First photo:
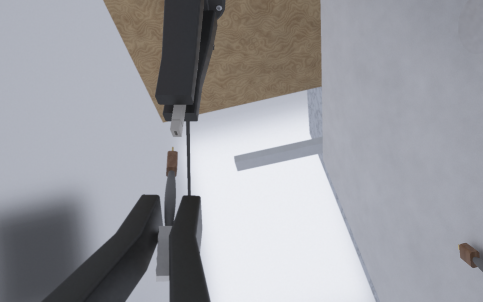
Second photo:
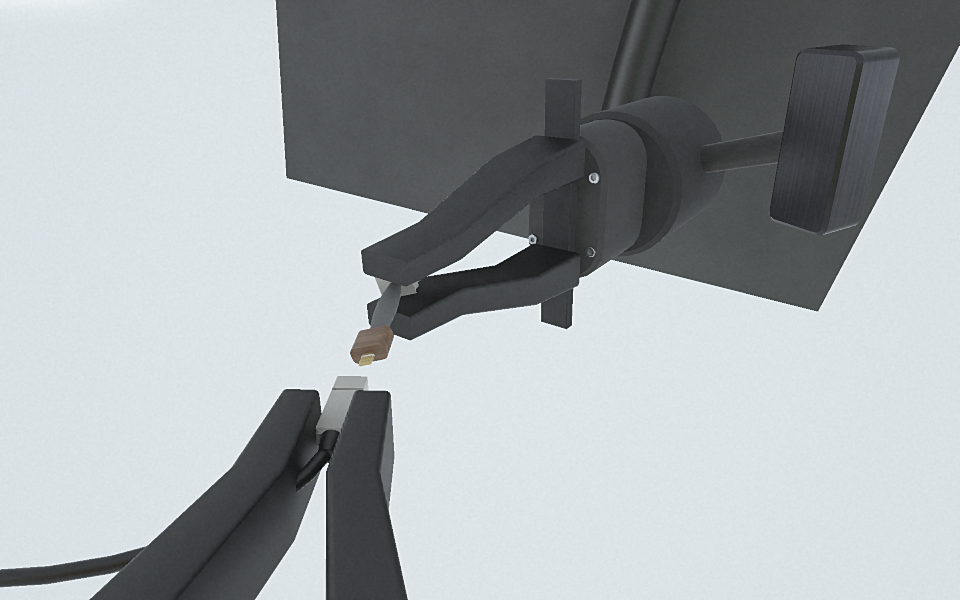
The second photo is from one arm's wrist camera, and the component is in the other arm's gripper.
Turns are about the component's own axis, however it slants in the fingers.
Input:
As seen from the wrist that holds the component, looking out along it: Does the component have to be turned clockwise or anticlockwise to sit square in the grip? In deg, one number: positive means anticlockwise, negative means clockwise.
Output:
+14

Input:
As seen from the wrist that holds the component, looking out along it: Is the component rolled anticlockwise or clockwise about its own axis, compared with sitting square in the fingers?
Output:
Clockwise

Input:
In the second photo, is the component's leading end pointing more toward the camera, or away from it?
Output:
Toward

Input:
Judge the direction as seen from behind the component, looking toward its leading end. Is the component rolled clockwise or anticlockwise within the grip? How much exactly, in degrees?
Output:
14° clockwise

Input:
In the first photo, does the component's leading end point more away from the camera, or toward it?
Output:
Away
